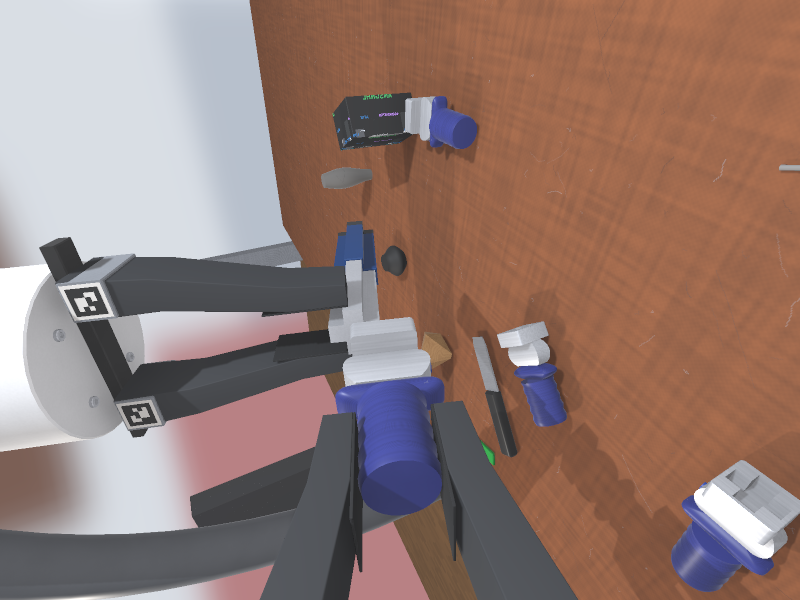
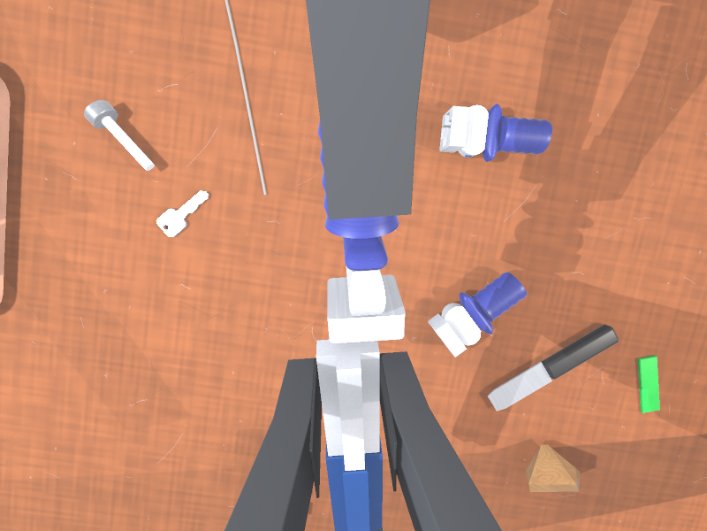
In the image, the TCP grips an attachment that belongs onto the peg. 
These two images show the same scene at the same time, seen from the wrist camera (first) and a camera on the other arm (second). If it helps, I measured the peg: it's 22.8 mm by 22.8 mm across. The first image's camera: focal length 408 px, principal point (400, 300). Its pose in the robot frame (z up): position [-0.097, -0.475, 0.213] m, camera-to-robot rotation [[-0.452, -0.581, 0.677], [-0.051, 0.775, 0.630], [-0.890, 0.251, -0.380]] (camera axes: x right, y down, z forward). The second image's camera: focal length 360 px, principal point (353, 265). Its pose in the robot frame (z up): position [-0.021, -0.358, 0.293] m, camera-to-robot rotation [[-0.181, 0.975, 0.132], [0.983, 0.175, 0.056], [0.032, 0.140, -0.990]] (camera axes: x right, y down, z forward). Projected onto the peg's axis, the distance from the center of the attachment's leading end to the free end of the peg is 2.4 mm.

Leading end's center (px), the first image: (384, 346)
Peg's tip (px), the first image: (355, 332)
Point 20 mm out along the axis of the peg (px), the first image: (354, 358)
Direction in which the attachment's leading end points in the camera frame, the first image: [-0.10, -0.45, 0.89]
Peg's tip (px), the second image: (347, 346)
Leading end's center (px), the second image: (364, 318)
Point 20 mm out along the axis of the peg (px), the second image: (344, 301)
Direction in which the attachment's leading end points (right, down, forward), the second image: [0.03, 0.87, 0.49]
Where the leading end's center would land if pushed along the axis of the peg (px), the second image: (364, 323)
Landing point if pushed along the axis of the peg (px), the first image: (384, 343)

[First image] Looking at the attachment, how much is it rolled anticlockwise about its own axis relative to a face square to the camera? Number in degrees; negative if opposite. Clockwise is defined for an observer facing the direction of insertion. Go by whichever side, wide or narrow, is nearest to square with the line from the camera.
-1.2

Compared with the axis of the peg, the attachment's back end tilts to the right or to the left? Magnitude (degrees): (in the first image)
0.7° right

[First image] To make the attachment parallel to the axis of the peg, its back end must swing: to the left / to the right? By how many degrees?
0.7° left

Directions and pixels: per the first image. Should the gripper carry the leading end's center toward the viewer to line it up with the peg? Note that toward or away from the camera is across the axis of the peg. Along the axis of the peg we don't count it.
Yes

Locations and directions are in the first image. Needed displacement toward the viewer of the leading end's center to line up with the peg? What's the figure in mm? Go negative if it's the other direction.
6.6

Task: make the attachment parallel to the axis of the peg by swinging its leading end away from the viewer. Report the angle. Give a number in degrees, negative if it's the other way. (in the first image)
0.3

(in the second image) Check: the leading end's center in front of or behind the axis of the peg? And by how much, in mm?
12.7 mm behind

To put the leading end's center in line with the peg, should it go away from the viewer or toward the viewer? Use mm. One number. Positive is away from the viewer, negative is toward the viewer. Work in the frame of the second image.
-12.7
